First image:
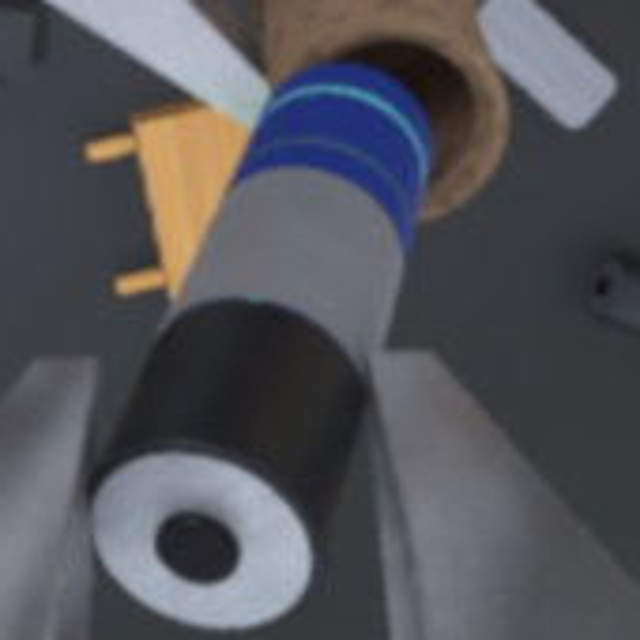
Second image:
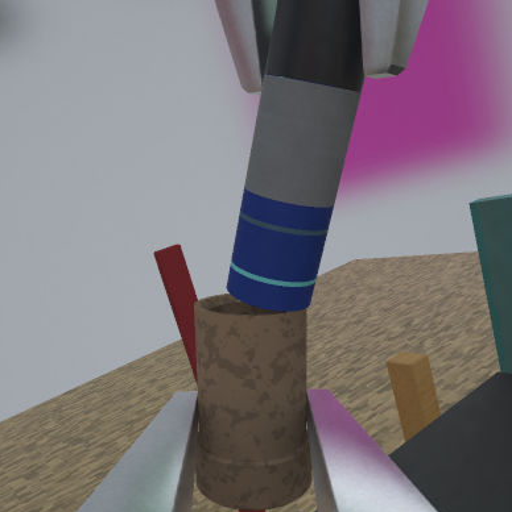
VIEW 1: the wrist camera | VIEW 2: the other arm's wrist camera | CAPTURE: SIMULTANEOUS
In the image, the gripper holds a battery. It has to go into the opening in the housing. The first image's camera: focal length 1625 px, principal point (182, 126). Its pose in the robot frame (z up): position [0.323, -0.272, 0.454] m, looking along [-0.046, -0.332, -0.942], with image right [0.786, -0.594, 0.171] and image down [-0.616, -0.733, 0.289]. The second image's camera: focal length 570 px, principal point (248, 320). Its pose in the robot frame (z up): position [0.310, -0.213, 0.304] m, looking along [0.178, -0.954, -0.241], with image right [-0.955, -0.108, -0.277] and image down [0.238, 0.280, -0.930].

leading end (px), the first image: (345, 140)
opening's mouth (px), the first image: (389, 127)
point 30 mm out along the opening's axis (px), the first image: (418, 260)
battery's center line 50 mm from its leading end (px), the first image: (252, 396)
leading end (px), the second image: (268, 295)
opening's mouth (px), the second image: (250, 302)
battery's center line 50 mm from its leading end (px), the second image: (313, 78)
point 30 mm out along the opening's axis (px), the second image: (248, 181)
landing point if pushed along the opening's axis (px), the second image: (268, 305)
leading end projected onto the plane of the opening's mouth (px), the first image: (343, 130)
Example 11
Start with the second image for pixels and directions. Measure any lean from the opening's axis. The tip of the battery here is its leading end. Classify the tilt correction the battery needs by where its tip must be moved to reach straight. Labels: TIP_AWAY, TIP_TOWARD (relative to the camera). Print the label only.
TIP_TOWARD
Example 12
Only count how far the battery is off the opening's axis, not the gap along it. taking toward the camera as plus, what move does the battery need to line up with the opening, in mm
-3 mm
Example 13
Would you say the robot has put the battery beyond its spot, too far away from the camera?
No
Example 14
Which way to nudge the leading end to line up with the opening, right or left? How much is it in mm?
left, 4 mm
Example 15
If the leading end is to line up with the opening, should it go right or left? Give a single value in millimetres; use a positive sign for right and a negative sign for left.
-4
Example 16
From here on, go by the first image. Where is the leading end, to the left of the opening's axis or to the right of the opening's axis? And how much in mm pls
left, 6 mm
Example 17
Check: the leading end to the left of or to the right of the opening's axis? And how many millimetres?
left, 6 mm
